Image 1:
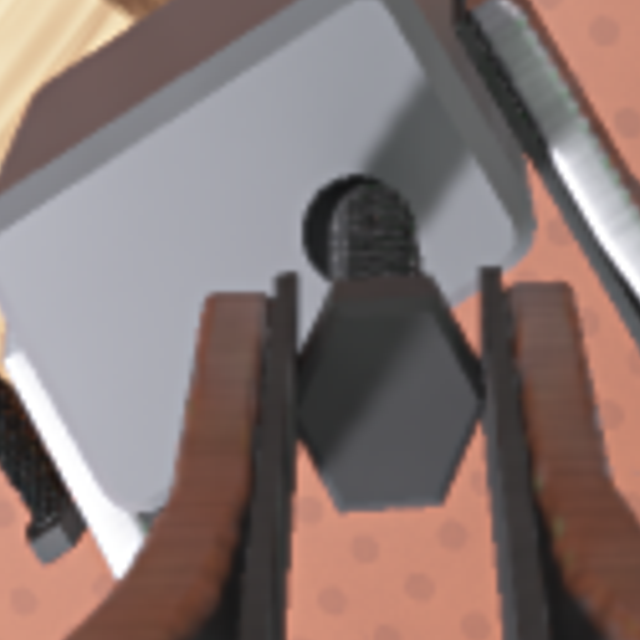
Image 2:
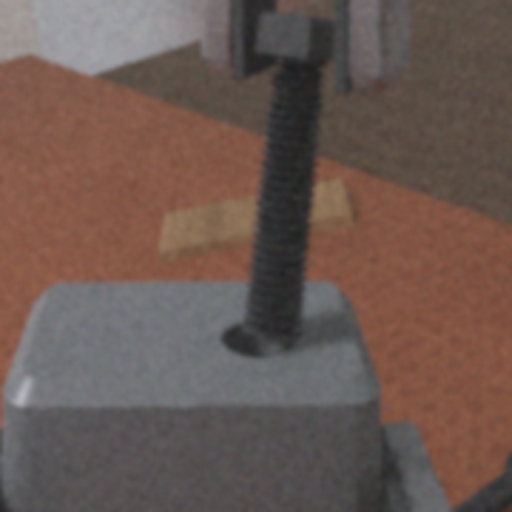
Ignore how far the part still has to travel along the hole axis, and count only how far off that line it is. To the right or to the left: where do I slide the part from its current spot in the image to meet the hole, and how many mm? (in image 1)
To the left, 1 mm
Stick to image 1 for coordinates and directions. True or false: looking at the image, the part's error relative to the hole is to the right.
True
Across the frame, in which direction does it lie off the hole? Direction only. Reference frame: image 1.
right
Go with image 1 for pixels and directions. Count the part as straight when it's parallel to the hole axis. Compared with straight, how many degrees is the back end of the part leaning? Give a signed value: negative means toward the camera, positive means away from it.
-11.0°
